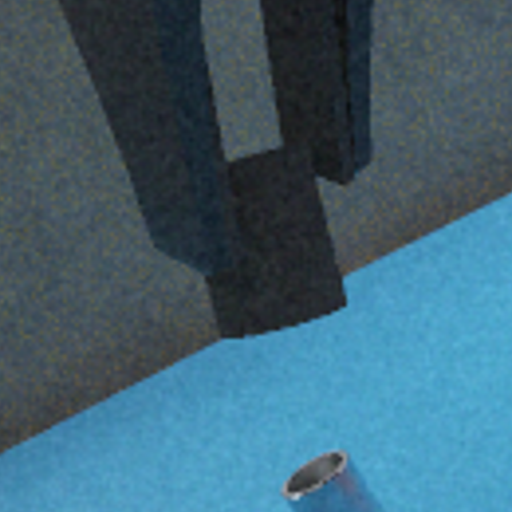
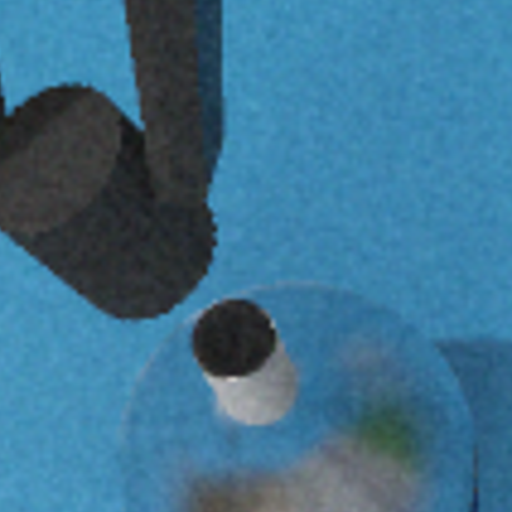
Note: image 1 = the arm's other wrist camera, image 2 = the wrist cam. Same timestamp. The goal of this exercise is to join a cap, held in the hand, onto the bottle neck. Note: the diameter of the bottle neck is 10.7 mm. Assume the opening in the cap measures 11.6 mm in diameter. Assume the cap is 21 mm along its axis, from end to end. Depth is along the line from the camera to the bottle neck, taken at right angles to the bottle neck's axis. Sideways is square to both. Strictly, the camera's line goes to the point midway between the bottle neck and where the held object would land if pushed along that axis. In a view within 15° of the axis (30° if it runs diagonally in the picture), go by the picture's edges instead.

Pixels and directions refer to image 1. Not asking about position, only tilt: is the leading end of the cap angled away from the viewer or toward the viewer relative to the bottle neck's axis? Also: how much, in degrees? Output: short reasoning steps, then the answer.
If it were straight, the cap would be seen about 77° from end-on
It's seen about 83° from end-on
Its rear end leans 83 - 77 = 6° away from the viewer, so its leading end points toward the viewer
Answer: 6 degrees toward

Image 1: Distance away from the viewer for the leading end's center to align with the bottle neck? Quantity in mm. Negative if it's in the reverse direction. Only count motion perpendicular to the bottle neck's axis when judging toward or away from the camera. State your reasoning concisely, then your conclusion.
Image 1: leading end at (284, 320), bottle neck at (314, 472)
Image 2: leading end at (147, 250), bottle neck at (233, 339)
Let g be the gap along the axis, d the offset away from image 1's camera, and s the offset to the right in image 1
s ≈ 7.4 mm
In image 1 it looks 18.6 mm out along the axis: 0.94 g + 0.34 d - 0.01 s = 18.6
In image 2 it looks -4.1 mm across the axis (right is positive): -0.85 d - 0.52 s = -4.1
Solving: g = 19.8 mm, d = 0.3 mm
Answer: -0.3

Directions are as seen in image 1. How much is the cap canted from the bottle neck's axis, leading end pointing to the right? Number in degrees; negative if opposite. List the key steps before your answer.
Leading end at (284, 320)
20 mm back along its center line: (245, 169)
If it were straight, that would be at (206, 186)
The difference has a component of 42.3 px to the right
At about 7.78 px/mm, that's 42.3 / 7.78 = 5.4 mm
Its rear end leans asin(5.4 / 20) = 16° that way, so its leading end points to the left
Answer: -16

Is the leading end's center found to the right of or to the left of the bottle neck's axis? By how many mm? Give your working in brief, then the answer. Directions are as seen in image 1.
Leading end at (284, 320), bottle neck at (314, 472)
Gap along the axis ≈ 19.7 mm
Pushed straight on, it lands at (360, 442)
Its miss has a component of 55.0 px to the right
Scale that way ≈ 7.39 px/mm
Offset = 55.0 / 7.39 = 7.4 mm
Answer: 7.4 mm right
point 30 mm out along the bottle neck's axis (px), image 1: (195, 282)
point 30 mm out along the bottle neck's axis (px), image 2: (185, 243)
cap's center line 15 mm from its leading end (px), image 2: (79, 187)
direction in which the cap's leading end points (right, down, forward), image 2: [0.27, 0.48, 0.83]
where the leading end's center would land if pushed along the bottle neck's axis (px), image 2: (182, 312)
